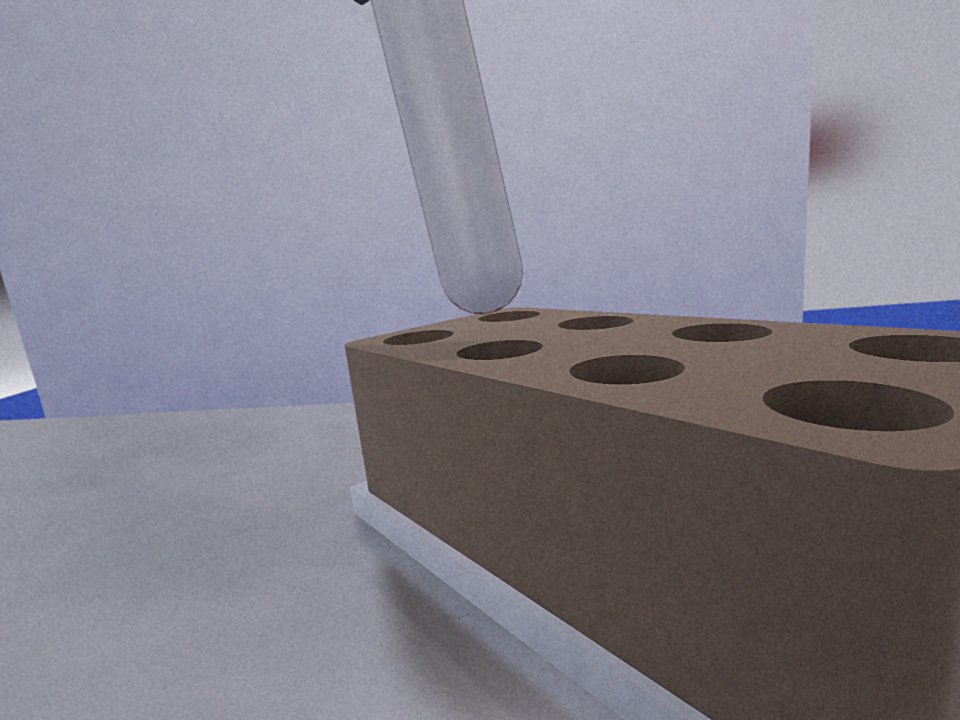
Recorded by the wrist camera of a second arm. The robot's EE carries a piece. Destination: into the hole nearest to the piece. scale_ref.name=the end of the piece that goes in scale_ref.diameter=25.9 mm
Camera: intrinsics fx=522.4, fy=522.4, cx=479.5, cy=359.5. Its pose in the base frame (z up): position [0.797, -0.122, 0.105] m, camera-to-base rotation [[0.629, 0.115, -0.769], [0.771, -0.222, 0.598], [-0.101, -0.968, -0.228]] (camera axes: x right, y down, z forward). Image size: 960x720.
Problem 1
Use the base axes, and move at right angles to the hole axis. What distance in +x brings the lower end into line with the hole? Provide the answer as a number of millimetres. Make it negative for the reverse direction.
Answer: 3.0
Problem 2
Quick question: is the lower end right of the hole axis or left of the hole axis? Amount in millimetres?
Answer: left, 1.6 mm
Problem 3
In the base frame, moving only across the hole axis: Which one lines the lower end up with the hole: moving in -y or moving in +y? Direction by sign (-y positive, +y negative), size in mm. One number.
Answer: 0.4
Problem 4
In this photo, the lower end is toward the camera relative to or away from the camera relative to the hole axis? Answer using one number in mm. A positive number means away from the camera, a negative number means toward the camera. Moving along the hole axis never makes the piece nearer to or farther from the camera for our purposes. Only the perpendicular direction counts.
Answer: 2.6
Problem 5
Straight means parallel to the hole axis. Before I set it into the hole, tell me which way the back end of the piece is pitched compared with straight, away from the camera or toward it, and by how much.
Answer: Away from the camera by 5°
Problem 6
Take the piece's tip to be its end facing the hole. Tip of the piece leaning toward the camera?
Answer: Yes
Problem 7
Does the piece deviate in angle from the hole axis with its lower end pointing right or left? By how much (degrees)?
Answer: right, 8°
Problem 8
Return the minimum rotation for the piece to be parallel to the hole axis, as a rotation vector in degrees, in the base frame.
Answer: [-3, 9, 0]
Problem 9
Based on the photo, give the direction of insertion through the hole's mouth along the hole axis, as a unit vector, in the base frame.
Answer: [0.00, 0.00, -1.00]
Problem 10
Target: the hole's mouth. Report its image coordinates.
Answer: (499, 349)
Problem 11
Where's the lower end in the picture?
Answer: (490, 312)
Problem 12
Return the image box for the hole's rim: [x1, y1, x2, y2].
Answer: [456, 339, 542, 360]
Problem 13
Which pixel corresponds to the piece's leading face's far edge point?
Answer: (490, 312)
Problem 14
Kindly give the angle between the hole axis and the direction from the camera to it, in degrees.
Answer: 78°
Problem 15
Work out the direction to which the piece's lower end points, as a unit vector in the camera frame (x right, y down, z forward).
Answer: [0.23, 0.96, 0.14]
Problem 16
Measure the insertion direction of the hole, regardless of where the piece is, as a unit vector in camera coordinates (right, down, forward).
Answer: [0.10, 0.97, 0.23]
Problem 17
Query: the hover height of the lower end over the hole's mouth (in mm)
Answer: 11.2 mm
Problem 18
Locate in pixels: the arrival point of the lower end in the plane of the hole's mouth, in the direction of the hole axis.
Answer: (494, 347)
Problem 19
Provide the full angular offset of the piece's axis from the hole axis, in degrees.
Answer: 9°
